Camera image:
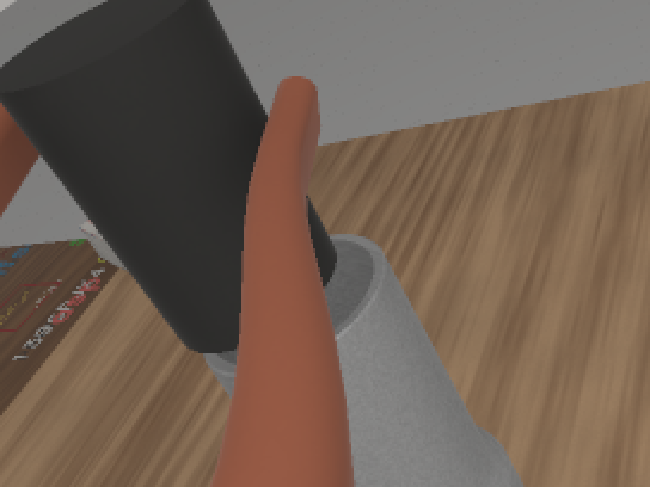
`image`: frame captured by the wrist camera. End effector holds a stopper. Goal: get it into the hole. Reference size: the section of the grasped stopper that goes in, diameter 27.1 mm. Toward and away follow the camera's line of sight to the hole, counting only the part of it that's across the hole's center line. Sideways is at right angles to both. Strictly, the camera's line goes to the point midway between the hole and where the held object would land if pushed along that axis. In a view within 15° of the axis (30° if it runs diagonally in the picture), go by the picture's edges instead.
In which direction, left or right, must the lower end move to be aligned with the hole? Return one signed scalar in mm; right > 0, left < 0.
3.7

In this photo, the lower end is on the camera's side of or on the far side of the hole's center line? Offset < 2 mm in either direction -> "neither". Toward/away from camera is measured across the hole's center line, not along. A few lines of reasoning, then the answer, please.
Lower end at (258, 290), hole at (292, 298)
Gap along the axis ≈ 8.2 mm
Pushed straight in, it lands at (282, 329)
Its miss has a component of 20.7 px towards the camera
Scale that way ≈ 3.41 px/mm
Offset = 20.7 / 3.41 = 6.1 mm
So: Camera's side

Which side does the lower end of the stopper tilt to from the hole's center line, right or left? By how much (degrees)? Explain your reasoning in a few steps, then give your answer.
Lower end at (258, 290)
30 mm back along its center line: (154, 124)
If it were straight, that would be at (155, 125)
The difference has a component of 0.2 px right
At about 7.74 px/mm, that's 0.2 / 7.74 = 0.0 mm
Its top leans asin(0.0 / 30) = 0° that way
So: 0 deg

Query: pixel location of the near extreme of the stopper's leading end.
(280, 328)

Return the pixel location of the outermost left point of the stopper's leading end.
(180, 338)
